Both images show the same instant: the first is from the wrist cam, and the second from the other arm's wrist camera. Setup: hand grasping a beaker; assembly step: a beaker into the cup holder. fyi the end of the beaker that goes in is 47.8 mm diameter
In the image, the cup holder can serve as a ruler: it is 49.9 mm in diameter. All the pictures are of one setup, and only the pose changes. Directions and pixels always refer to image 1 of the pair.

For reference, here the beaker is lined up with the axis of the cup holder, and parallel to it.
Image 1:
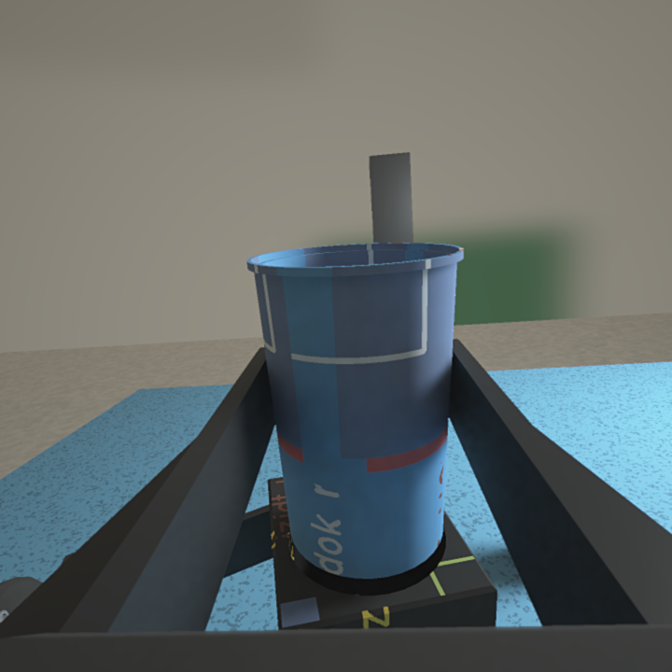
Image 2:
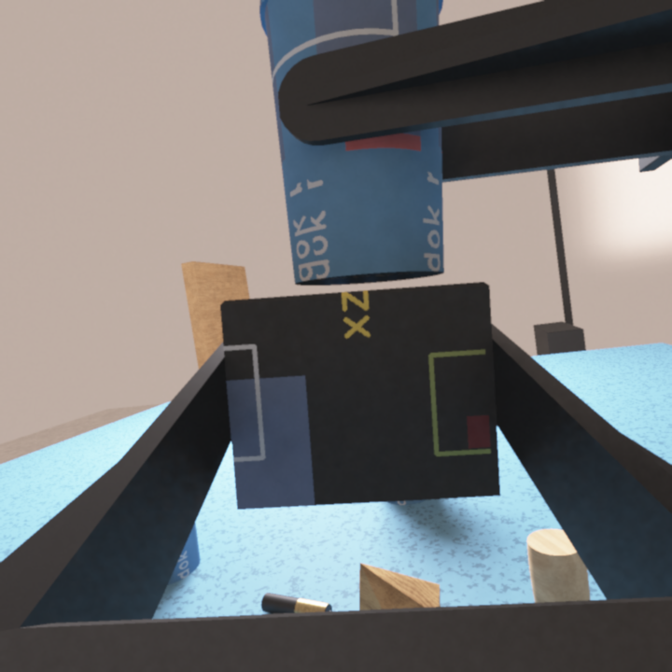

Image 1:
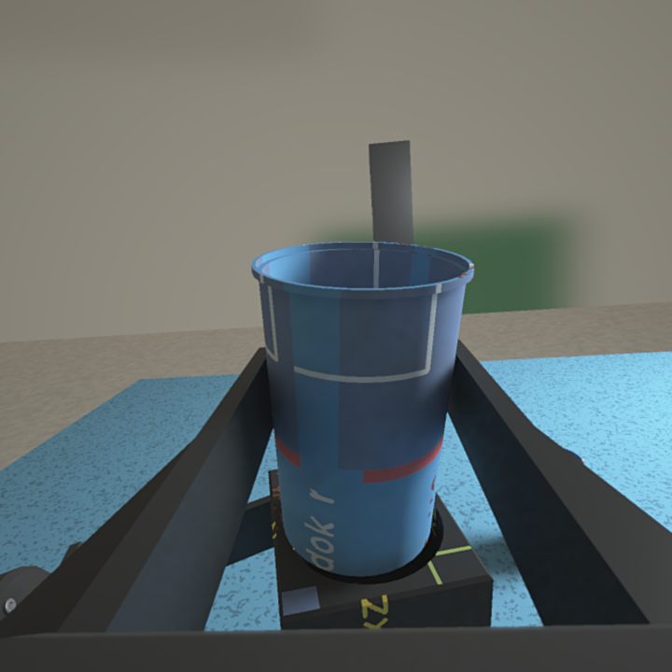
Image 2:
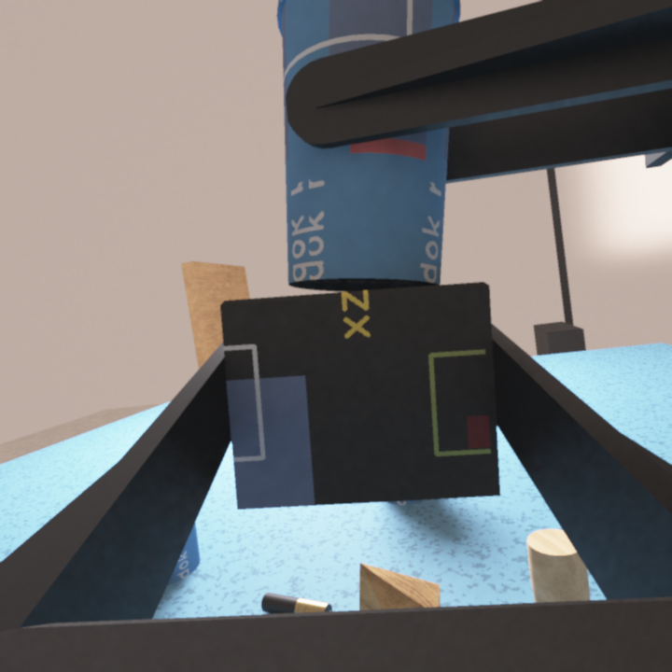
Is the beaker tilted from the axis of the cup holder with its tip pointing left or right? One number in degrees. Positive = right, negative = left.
-3

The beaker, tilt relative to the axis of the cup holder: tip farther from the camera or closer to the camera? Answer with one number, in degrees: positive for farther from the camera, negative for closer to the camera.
4

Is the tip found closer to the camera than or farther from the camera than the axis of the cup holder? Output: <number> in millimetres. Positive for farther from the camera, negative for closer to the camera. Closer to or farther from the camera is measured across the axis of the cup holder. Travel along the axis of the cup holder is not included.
1.3
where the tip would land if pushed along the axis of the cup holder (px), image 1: [356, 520]

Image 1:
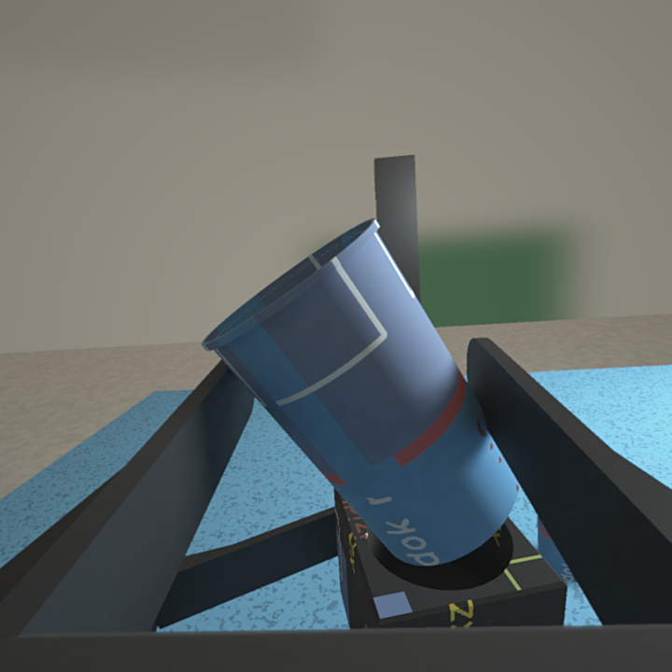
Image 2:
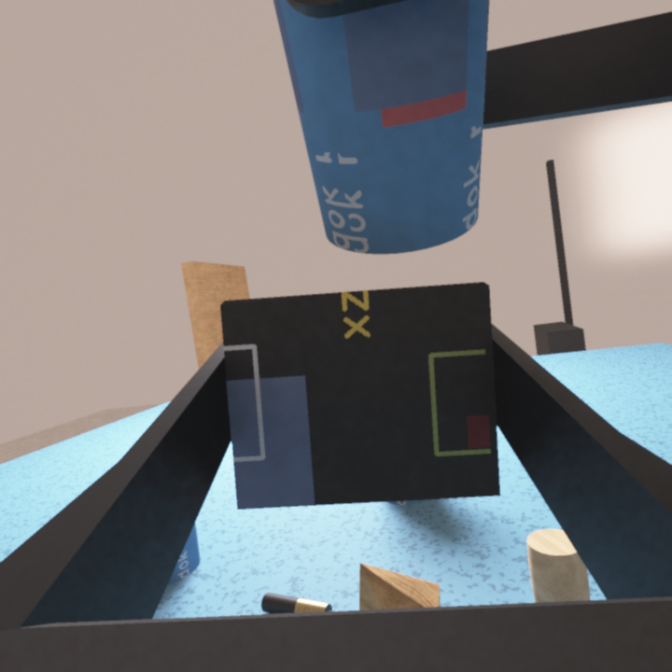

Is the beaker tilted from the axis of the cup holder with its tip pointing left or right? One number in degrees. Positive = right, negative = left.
30

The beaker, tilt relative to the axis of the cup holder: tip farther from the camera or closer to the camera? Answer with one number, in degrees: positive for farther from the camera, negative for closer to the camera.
9

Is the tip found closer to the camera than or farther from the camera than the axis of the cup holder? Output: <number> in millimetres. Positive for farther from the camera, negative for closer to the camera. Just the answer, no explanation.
-10.7
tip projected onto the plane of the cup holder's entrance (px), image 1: [445, 556]

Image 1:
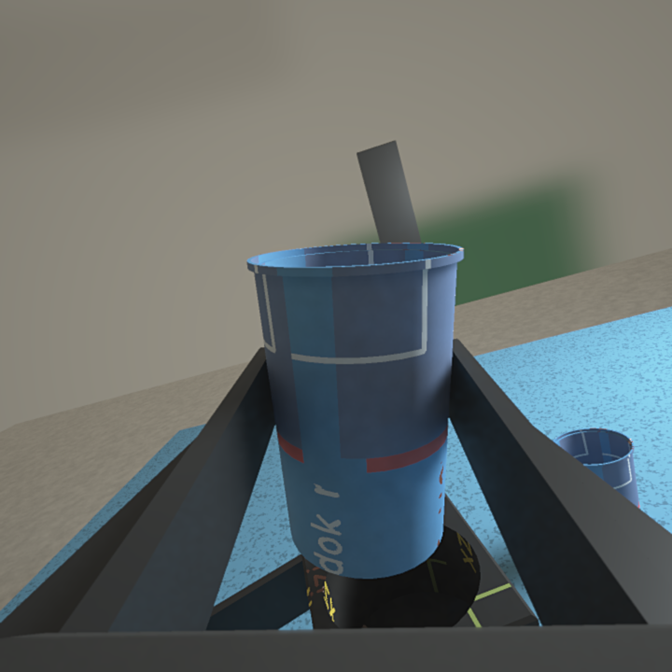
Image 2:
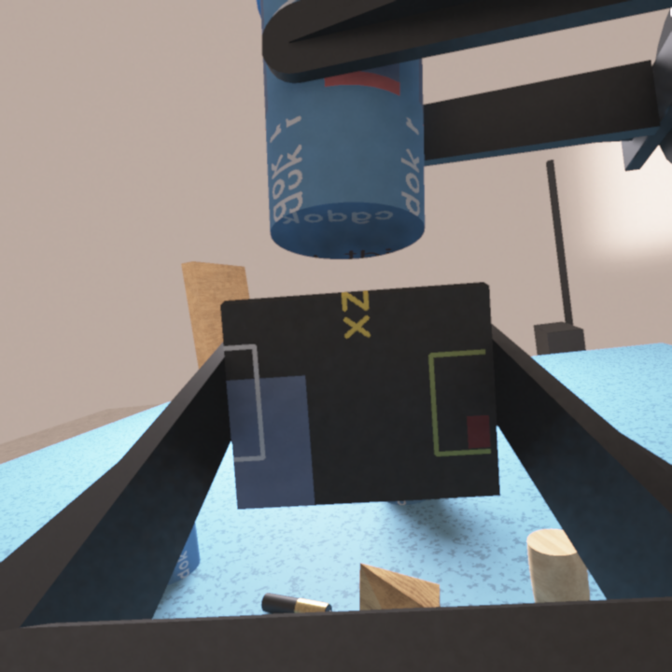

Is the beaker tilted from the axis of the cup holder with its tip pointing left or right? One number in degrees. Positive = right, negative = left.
-12

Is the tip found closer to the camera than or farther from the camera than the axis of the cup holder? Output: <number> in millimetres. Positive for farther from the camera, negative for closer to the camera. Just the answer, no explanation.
5.5
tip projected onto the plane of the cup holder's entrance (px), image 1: [379, 566]
